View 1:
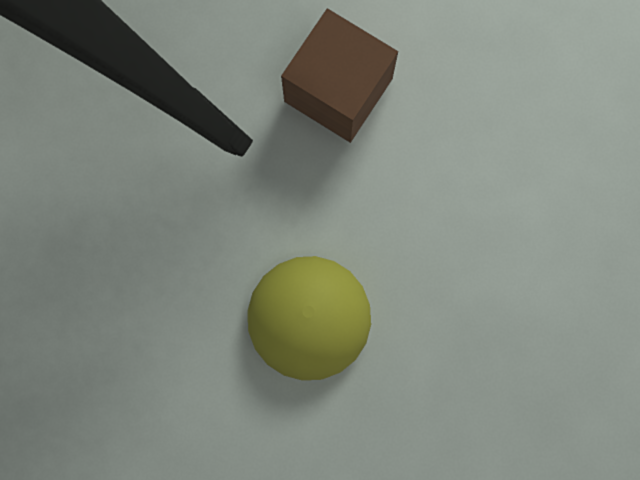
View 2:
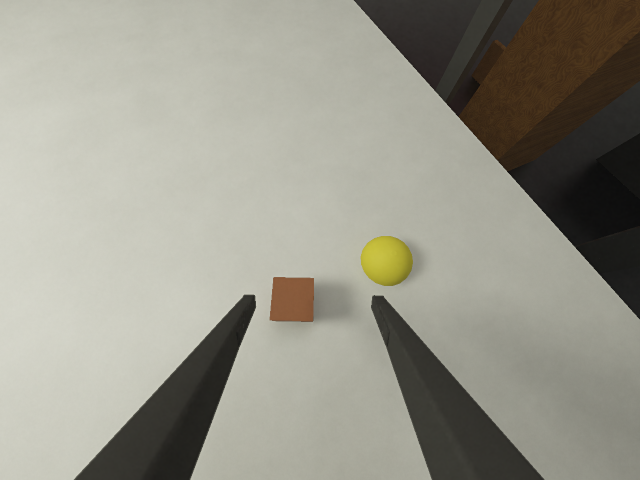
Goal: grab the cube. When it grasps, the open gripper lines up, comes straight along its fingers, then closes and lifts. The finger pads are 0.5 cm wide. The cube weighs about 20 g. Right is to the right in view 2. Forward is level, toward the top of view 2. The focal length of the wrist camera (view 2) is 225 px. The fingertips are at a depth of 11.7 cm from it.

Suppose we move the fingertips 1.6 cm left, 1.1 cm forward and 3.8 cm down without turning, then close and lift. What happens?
It's held firmly, and lifts cleanly.
